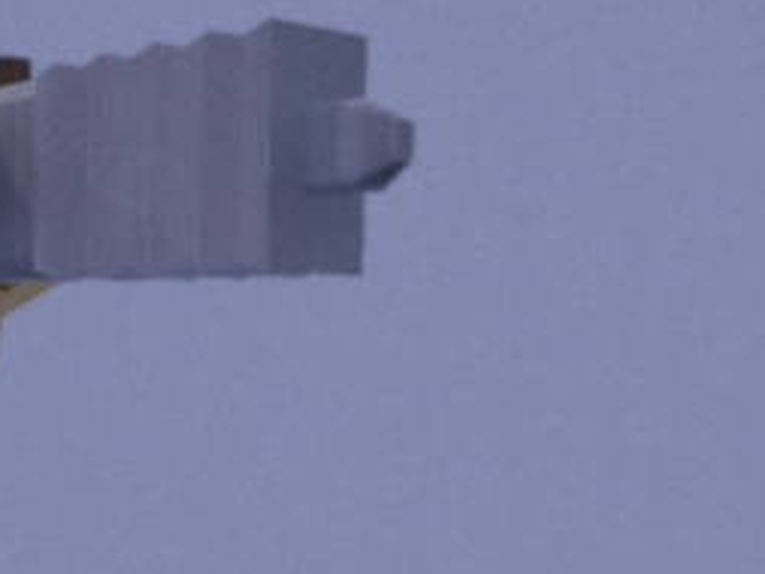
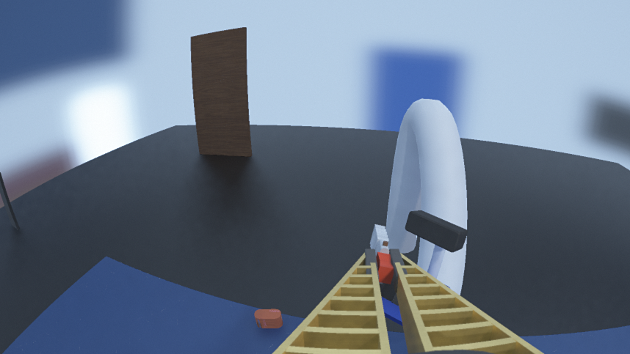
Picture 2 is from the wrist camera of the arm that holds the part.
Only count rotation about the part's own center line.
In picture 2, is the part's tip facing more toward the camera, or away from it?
away
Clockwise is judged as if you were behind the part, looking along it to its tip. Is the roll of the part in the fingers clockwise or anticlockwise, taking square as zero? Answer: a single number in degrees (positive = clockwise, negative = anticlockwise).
12
